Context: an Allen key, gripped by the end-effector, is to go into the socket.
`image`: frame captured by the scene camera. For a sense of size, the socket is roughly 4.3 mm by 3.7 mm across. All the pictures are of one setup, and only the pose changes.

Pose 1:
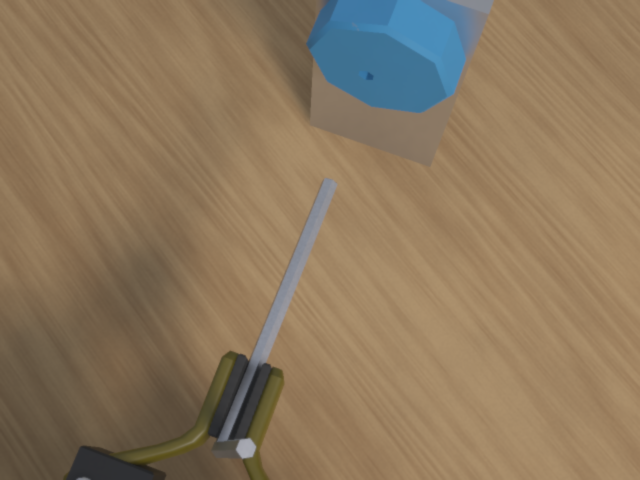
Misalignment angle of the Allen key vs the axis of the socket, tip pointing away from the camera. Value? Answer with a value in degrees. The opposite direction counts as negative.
1.3
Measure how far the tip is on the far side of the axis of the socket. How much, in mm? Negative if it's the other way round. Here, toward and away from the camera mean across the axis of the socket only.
9.4
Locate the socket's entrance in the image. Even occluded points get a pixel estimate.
(366, 75)
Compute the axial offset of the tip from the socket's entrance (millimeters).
25.5 mm

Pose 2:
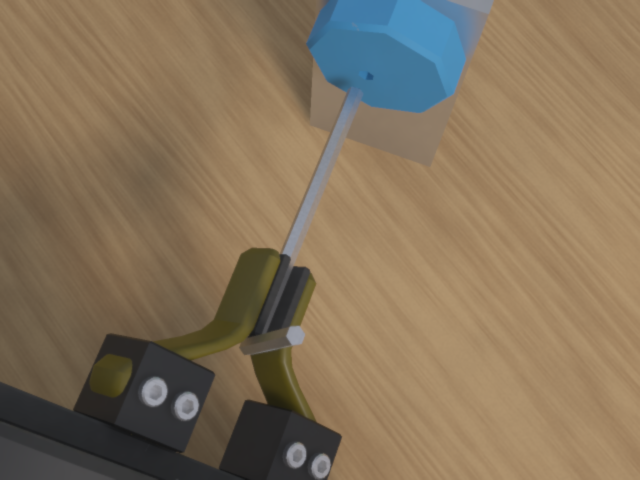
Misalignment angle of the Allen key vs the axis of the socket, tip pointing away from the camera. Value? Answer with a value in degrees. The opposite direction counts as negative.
2.9
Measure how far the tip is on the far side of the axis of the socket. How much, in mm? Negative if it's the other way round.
2.0
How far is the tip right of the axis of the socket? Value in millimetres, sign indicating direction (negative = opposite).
-0.9
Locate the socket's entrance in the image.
(366, 75)
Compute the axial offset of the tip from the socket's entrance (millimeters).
3.8 mm
